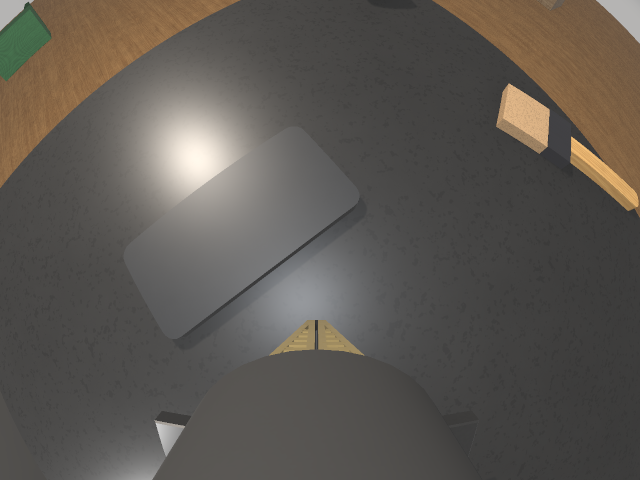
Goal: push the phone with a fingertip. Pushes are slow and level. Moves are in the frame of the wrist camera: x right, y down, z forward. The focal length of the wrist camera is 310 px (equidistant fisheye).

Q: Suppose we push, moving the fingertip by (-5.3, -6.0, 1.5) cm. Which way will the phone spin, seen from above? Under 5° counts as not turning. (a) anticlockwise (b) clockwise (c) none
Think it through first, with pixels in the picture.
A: The push goes from (316, 328) to (229, 222).
In the picture, it goes mostly up.
The center of mass is at (234, 227).
The push's line passes through the center of mass.
Pushing up, through the center of mass, slides it with almost no turn.
Answer: c
